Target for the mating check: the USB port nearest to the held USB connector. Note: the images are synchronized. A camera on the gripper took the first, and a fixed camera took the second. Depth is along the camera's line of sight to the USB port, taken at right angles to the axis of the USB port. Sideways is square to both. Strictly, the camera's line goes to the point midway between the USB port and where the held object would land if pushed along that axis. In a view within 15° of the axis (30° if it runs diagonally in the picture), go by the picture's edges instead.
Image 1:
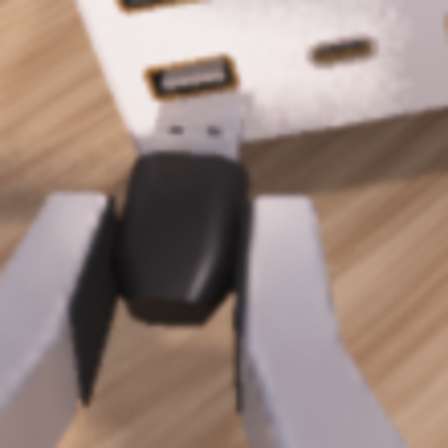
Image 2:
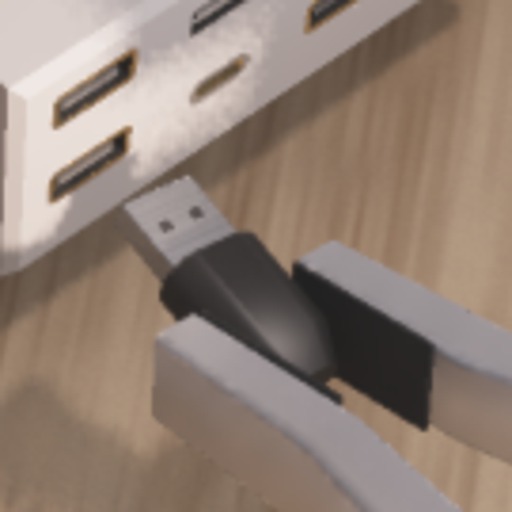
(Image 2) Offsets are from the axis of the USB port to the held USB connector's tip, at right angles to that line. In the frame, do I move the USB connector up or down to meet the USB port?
down
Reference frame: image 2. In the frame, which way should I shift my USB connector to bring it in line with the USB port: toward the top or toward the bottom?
bottom
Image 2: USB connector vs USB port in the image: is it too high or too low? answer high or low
high
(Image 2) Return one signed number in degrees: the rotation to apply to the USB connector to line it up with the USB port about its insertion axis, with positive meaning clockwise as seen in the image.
-12
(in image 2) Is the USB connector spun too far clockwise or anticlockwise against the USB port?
clockwise
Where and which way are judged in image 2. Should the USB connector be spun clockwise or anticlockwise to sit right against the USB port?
anticlockwise
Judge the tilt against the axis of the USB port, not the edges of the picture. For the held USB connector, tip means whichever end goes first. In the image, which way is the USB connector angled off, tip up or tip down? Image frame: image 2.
Tip up
